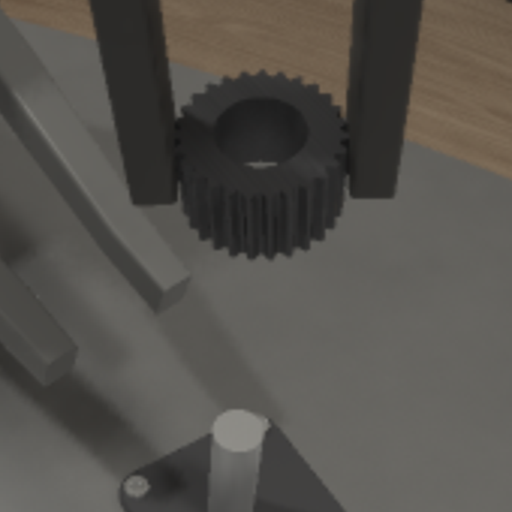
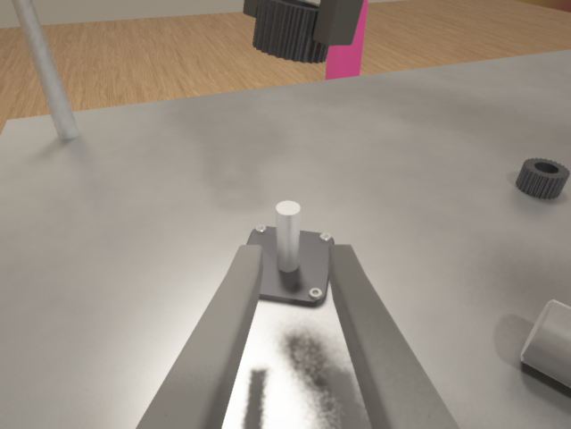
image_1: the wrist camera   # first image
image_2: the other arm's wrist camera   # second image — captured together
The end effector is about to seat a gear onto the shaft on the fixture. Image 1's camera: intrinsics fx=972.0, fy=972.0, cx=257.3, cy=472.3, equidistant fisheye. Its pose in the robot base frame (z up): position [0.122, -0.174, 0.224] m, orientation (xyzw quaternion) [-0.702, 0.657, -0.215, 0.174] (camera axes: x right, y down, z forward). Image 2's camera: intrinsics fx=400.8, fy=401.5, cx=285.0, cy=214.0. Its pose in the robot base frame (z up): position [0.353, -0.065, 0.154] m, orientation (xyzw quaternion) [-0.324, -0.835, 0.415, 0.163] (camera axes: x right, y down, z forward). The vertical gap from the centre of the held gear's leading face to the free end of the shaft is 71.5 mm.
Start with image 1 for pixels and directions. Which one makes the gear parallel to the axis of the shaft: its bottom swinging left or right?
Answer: left
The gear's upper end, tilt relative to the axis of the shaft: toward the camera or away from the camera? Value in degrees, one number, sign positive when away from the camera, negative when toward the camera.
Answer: -10
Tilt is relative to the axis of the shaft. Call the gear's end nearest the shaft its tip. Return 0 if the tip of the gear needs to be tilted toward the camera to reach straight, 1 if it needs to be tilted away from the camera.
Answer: 0
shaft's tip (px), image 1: [238, 430]
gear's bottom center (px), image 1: [262, 194]
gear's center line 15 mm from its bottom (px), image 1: [260, 136]
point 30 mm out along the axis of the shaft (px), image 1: [246, 347]
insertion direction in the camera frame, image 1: [-0.07, 0.53, 0.85]
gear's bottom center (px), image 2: [289, 51]
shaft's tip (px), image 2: [288, 207]
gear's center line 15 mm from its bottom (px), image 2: [297, 7]
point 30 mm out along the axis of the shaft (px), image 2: [288, 151]
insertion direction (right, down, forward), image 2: [0.00, 0.80, 0.60]
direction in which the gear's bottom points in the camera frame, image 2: [-0.19, 0.81, 0.55]
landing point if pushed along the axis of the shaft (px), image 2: [288, 207]
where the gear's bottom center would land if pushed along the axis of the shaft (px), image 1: [238, 430]
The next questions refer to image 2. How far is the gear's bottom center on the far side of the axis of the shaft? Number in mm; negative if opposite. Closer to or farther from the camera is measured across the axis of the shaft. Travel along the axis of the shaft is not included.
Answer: 0.0
